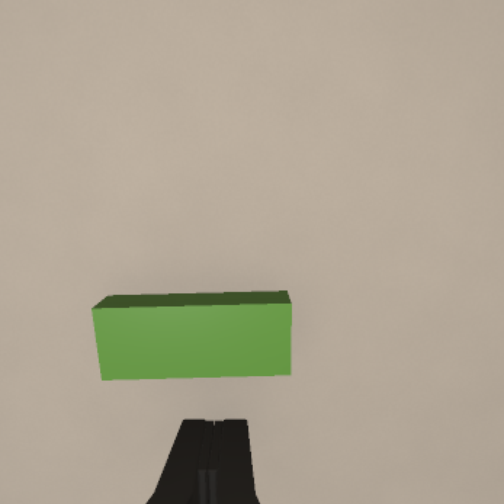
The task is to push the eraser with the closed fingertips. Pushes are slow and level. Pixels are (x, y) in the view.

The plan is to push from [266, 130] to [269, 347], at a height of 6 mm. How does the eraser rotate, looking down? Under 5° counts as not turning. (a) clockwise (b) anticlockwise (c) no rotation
a

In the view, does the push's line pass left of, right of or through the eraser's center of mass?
Right of it

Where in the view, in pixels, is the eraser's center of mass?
[197, 334]
